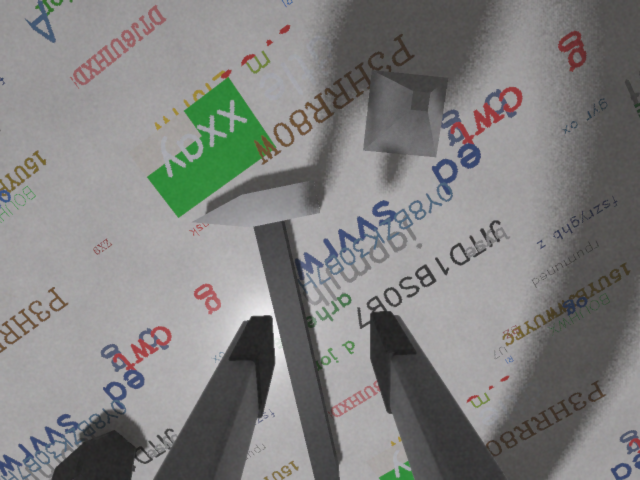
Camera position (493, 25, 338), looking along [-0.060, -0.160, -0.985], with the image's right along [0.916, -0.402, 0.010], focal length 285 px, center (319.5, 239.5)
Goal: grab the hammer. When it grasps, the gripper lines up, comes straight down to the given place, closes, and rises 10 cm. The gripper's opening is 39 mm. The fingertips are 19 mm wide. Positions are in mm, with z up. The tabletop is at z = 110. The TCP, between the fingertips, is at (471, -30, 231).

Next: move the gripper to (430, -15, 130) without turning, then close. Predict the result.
The fingers miss it, and close on air.

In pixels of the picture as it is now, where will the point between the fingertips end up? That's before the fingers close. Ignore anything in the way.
(262, 274)

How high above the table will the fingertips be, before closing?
20 mm

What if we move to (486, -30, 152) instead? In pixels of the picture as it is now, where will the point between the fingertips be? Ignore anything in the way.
(340, 270)

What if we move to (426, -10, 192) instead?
(229, 301)
